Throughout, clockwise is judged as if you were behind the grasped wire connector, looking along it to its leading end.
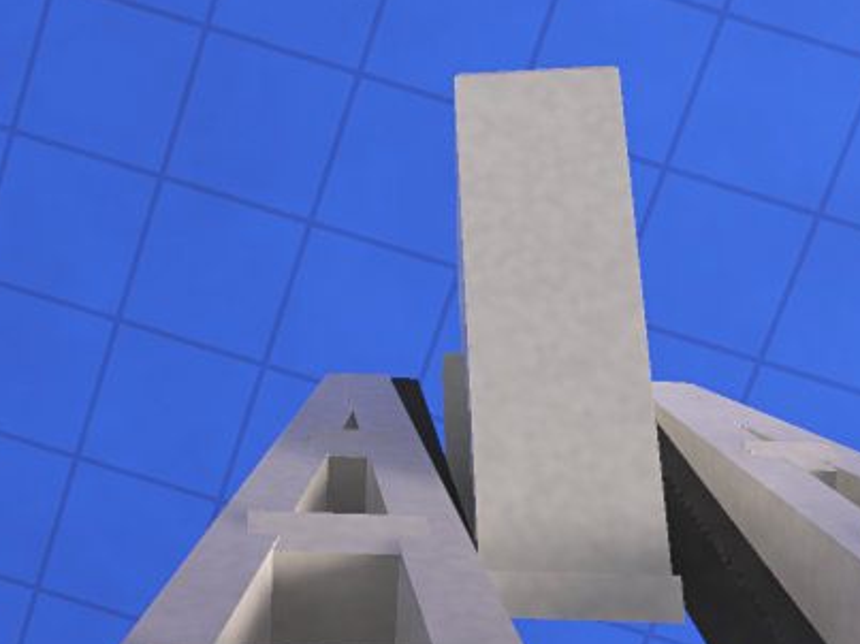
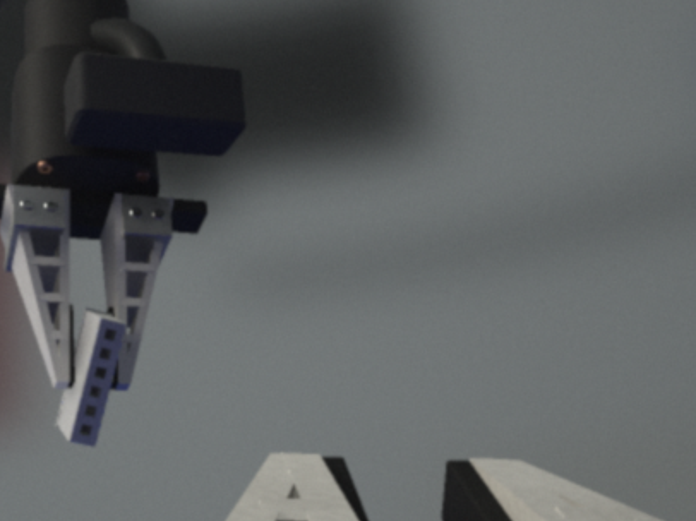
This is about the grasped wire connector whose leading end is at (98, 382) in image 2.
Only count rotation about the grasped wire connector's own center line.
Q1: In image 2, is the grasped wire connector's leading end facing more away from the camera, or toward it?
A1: toward
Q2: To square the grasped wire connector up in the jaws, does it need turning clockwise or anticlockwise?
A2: clockwise
